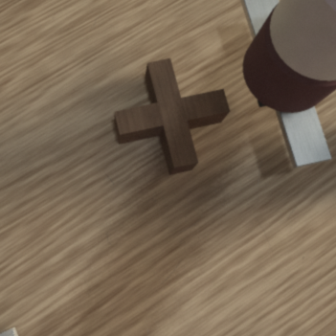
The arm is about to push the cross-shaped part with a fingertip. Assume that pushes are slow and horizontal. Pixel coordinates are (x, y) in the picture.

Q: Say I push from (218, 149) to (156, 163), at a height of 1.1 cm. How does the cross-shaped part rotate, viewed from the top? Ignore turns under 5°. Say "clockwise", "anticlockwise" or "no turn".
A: clockwise
